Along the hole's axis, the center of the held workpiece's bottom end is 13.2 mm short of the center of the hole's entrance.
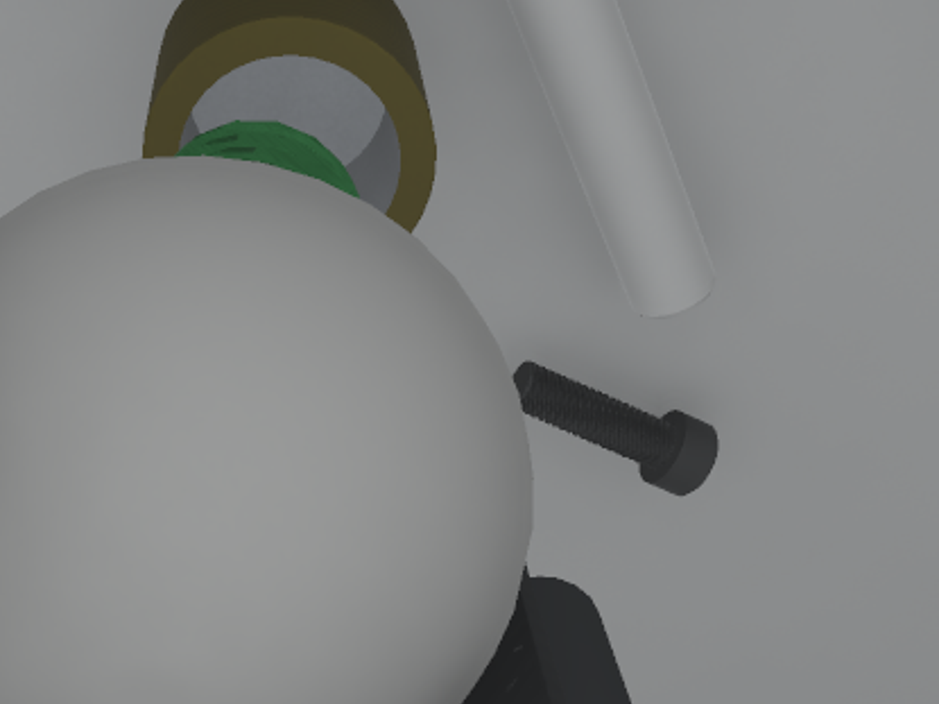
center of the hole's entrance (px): [289, 165]
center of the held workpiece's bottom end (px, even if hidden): [257, 223]
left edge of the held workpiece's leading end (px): [157, 220]
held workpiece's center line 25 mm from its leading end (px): [236, 318]
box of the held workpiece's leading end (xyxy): [157, 125, 357, 314]
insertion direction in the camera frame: [-0.01, -0.57, 0.82]
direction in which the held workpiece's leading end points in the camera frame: [0.06, -0.54, 0.84]
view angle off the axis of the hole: 23°
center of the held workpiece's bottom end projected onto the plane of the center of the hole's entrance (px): [258, 177]
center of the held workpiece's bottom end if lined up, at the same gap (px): [290, 209]
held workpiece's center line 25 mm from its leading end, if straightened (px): [255, 326]
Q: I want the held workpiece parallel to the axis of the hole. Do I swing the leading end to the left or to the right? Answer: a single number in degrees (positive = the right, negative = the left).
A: -4
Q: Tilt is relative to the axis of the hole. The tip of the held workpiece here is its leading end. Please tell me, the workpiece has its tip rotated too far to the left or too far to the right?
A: Too far to the right.
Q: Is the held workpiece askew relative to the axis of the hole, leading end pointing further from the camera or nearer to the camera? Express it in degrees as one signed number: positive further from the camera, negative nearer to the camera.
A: 2
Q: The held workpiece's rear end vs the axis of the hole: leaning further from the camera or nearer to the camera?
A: nearer
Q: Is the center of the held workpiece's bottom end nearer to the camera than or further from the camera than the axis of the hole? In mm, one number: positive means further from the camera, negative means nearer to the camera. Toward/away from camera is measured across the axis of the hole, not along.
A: 2
